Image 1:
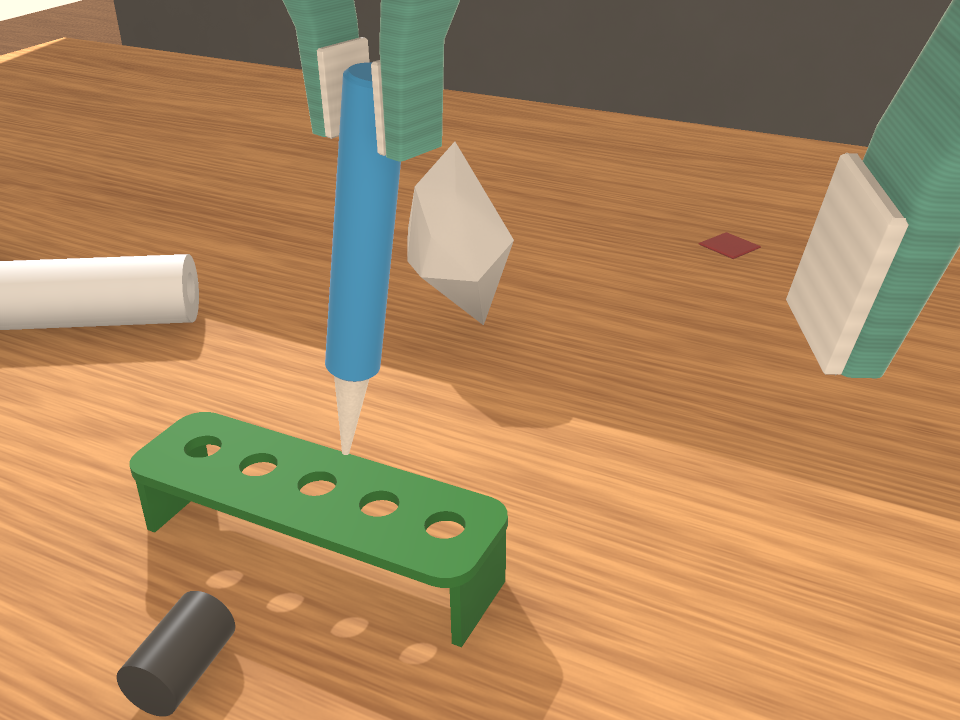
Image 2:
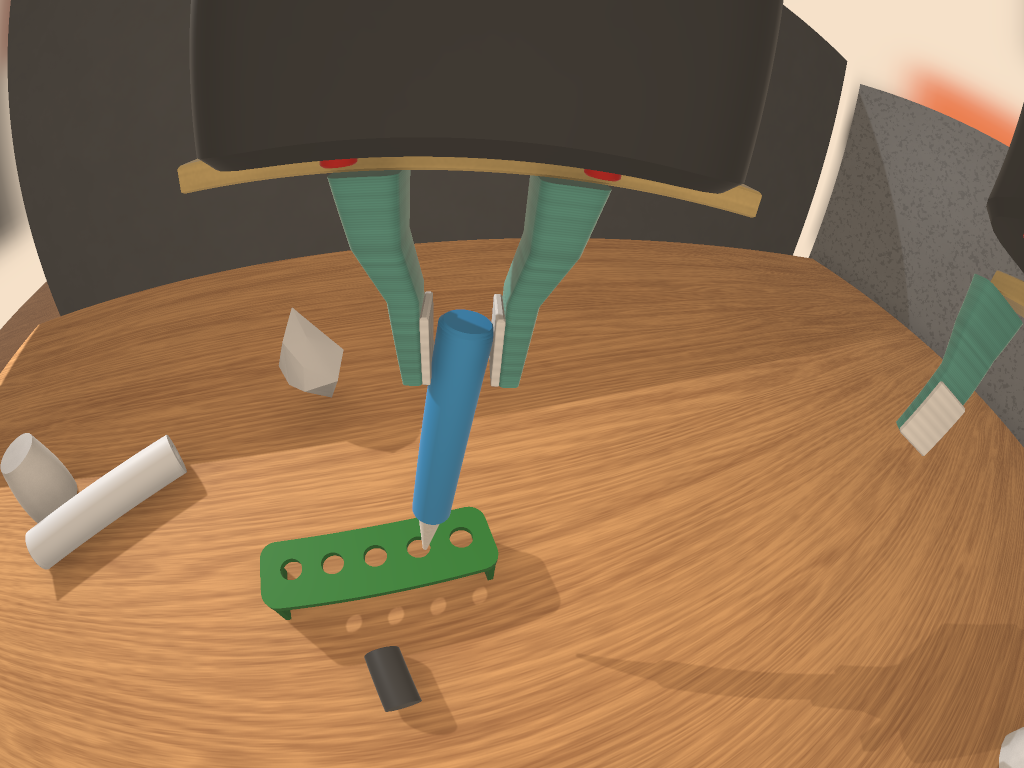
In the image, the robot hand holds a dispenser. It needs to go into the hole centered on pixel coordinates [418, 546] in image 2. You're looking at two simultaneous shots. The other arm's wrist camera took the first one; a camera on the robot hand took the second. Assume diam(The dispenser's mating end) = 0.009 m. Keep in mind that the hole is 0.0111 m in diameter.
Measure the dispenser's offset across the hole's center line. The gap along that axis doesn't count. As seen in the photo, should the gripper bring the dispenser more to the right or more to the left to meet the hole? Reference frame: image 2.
It should bring it more to the left.

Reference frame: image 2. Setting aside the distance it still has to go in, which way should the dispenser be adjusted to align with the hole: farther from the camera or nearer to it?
Farther

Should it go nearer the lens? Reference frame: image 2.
No

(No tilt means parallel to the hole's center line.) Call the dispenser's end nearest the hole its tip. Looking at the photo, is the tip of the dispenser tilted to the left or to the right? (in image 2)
To the left.

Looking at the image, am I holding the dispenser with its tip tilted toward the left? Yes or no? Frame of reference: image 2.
Yes
